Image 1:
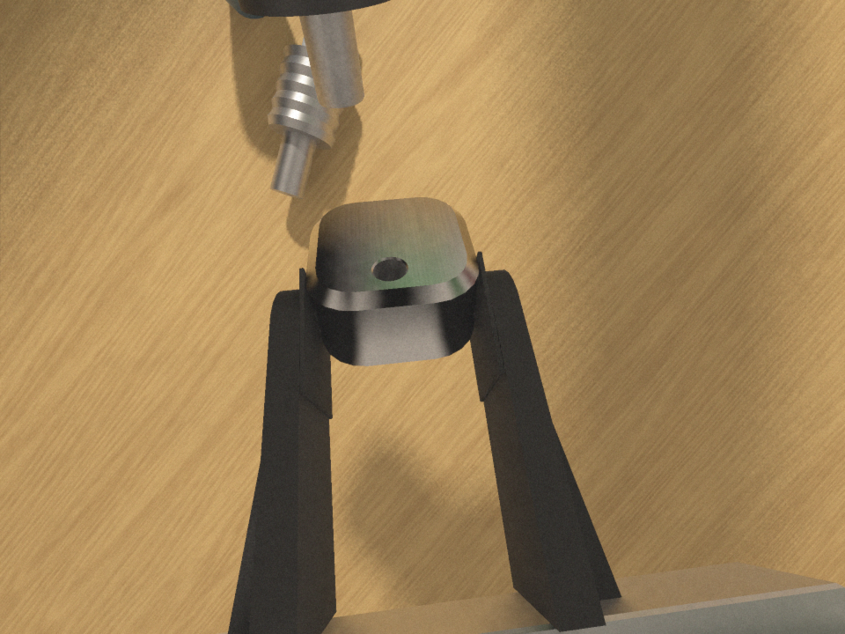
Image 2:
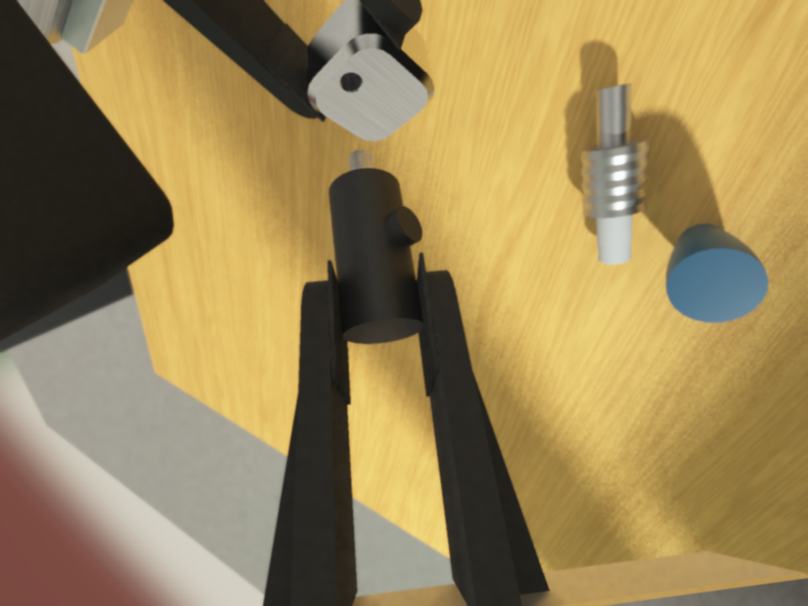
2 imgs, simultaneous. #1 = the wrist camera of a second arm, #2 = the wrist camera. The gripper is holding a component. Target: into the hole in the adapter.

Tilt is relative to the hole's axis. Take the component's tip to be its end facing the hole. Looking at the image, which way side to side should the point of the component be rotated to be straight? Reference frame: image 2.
Right
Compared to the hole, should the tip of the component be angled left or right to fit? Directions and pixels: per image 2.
Right.
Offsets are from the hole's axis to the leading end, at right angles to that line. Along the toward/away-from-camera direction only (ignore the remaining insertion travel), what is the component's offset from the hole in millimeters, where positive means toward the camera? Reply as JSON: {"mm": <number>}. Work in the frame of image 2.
{"mm": 3.8}
